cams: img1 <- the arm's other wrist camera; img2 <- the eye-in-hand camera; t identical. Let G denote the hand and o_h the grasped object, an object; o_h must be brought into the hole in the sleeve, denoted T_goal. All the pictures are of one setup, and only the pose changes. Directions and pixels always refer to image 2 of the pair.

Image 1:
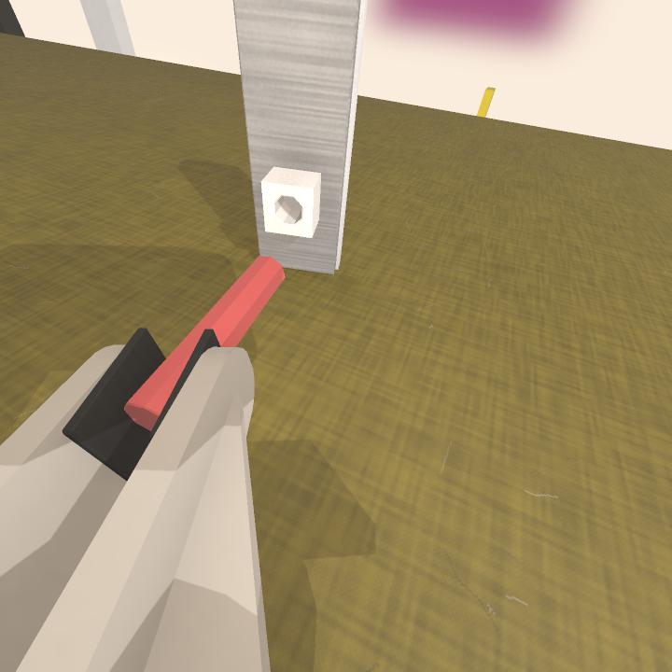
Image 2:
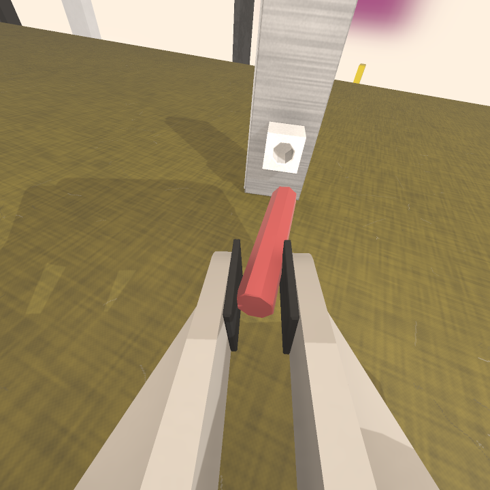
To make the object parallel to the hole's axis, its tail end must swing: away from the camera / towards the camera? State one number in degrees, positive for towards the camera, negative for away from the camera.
-2
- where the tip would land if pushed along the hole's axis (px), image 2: (284, 163)
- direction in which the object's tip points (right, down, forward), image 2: [0.26, -0.67, 0.70]

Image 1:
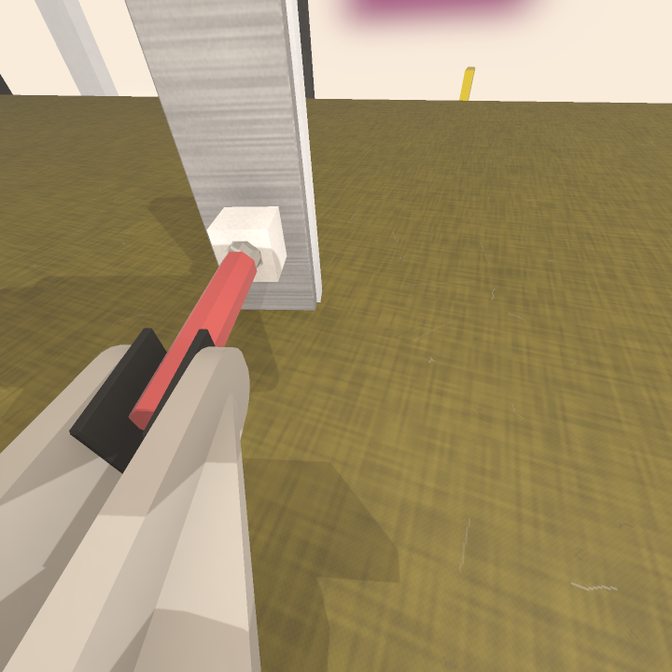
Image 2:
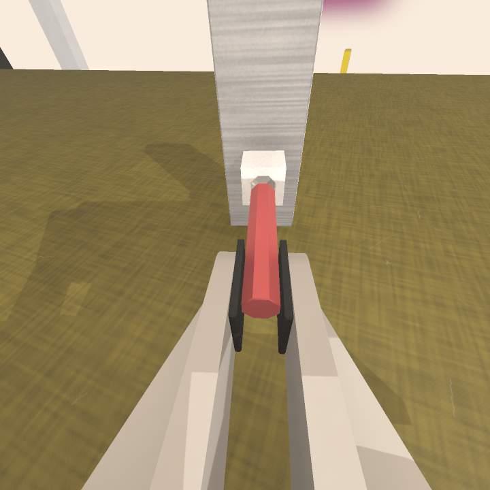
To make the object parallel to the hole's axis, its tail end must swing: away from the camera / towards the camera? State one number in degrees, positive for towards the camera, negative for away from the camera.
0
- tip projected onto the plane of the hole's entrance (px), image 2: (262, 187)
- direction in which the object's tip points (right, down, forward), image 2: [0.07, -0.71, 0.71]

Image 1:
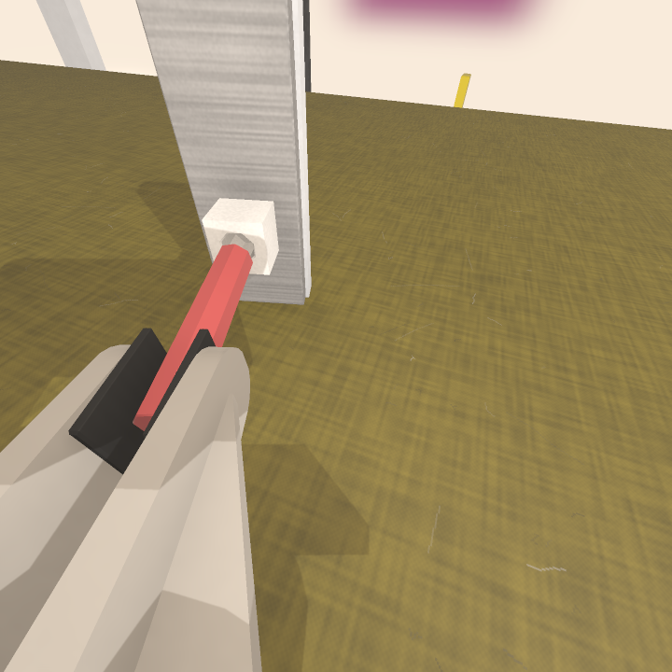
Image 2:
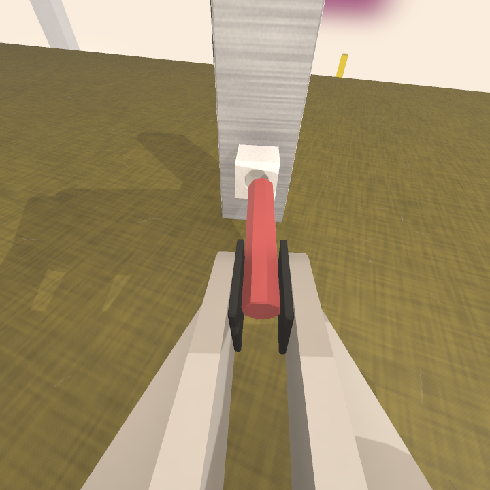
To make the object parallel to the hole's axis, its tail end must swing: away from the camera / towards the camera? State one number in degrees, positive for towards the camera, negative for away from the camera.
4
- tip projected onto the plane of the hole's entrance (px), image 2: (261, 178)
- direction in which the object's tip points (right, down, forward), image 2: [0.05, -0.75, 0.66]
